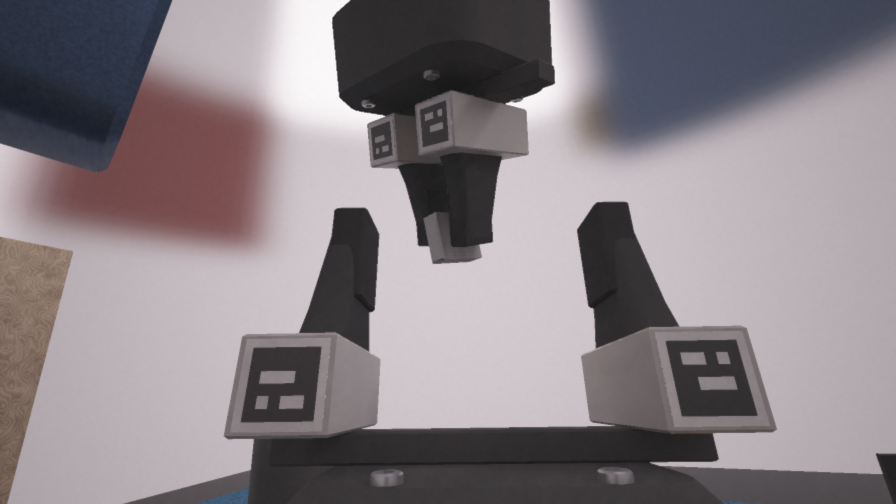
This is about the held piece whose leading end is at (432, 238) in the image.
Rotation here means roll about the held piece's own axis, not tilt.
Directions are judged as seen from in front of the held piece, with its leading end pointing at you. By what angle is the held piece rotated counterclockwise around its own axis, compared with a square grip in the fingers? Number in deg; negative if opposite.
+17
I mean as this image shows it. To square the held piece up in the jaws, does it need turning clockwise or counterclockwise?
Clockwise
